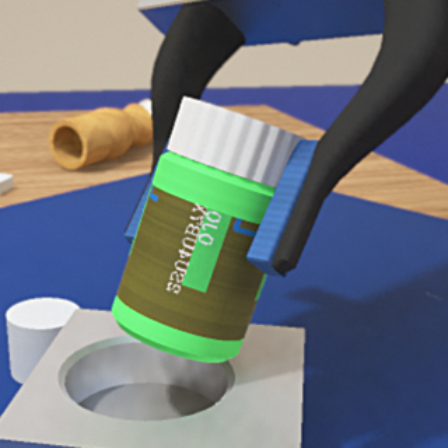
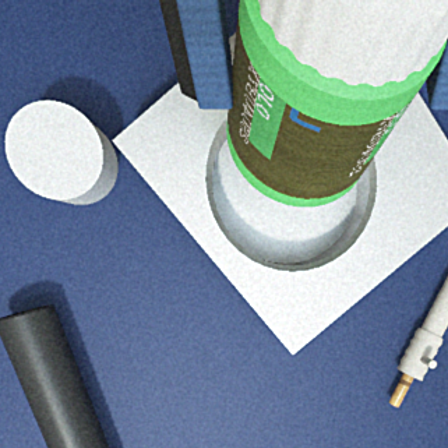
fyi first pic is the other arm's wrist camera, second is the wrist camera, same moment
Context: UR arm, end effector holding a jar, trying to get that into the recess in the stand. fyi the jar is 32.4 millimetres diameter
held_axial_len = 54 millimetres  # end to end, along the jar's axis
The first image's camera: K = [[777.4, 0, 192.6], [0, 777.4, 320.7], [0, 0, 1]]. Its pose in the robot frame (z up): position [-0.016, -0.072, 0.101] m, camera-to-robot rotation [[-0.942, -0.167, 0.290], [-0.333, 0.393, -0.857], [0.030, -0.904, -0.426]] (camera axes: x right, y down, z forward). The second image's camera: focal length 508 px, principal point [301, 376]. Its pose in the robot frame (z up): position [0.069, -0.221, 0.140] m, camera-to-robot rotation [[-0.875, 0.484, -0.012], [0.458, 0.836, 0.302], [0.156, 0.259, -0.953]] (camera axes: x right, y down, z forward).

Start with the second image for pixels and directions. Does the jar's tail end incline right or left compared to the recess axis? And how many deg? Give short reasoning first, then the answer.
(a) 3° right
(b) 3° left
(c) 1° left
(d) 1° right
Leading end at [297, 142]
30 mm back along its center line: [332, 47]
If it were straight, that would be at [323, 110]
The difference has a component of 10.2 px right
At about 5.75 px/mm, that's 10.2 / 5.75 = 1.8 mm
Its tail end leans asin(1.8 / 30) = 3° that way, so its leading end points left
Answer: a
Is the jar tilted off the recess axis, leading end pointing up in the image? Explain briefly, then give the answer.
Leading end at [297, 142]
30 mm back along its center line: [332, 47]
If it were straight, that would be at [323, 110]
The difference has a component of 67.1 px up in the image
At about 6.55 px/mm, that's 67.1 / 6.55 = 10.2 mm
Its tail end leans asin(10.2 / 30) = 20° that way, so its leading end points down in the image
Answer: No
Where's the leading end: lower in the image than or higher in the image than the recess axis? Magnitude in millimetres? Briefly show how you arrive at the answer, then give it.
Leading end at [297, 142], recess at [293, 183]
Gap along the axis ≈ 6.8 mm
Pushed straight in, it lands at [293, 147]
Its miss has a component of 36.3 px up in the image
Scale that way ≈ 4.43 px/mm
Offset = 36.3 / 4.43 = 8.2 mm
Answer: 8.2 mm higher
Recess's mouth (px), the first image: [147, 373]
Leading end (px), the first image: [173, 338]
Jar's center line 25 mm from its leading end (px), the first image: [206, 241]
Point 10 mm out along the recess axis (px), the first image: [147, 335]
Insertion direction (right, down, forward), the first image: [-0.03, 0.90, 0.43]
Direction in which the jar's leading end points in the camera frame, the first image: [-0.32, 0.92, 0.23]
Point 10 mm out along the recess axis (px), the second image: [299, 179]
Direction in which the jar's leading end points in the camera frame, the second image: [-0.20, 0.09, 0.97]
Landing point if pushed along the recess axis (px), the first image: [172, 362]
